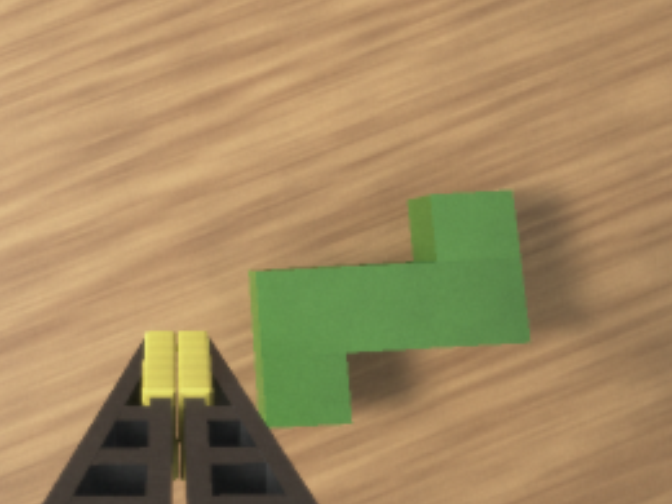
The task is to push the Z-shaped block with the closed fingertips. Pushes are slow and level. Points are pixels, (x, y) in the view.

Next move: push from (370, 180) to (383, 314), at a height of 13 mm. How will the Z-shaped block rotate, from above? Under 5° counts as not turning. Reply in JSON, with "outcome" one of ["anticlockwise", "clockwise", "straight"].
{"outcome": "straight"}
